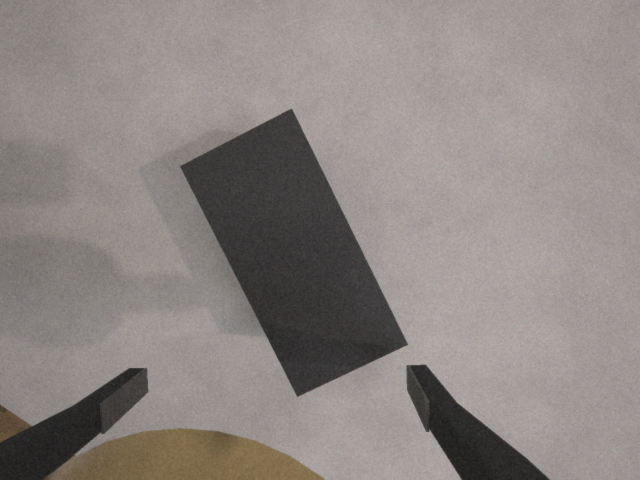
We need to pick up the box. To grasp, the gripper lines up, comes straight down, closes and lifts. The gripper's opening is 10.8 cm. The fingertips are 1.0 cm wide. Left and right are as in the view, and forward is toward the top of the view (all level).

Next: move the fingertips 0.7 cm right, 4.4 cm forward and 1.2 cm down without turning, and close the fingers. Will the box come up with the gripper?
No.

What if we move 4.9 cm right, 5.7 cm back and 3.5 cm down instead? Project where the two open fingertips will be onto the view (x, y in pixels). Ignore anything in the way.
(277, 457) and (486, 457)

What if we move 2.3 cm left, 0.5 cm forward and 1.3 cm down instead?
(112, 355) and (348, 352)
